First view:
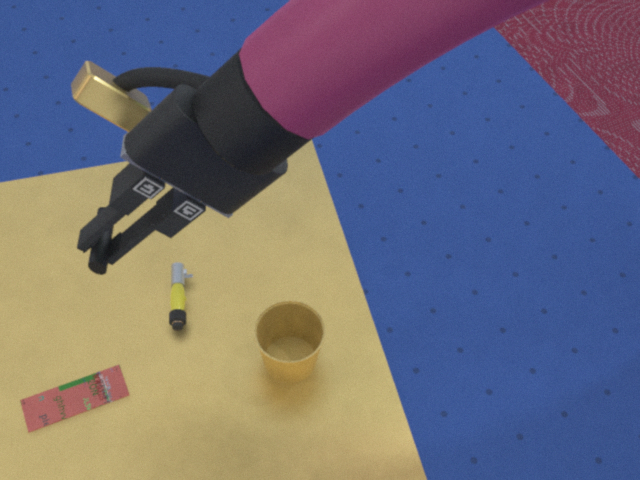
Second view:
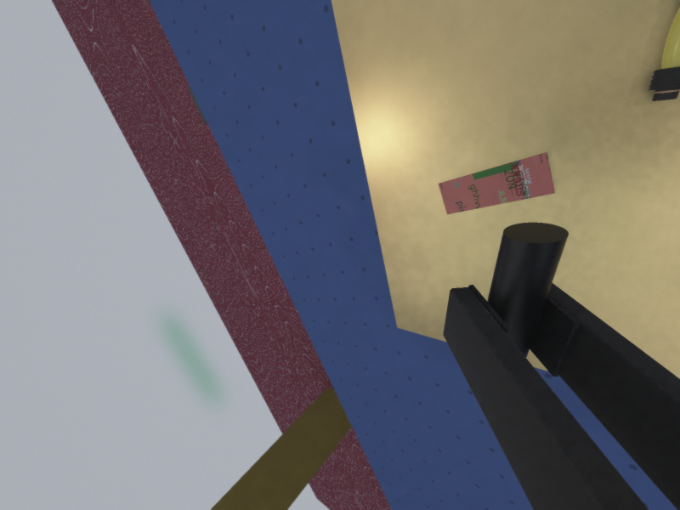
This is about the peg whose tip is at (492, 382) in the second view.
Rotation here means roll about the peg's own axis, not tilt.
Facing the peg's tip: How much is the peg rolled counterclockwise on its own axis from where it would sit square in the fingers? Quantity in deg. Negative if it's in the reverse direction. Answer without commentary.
-24
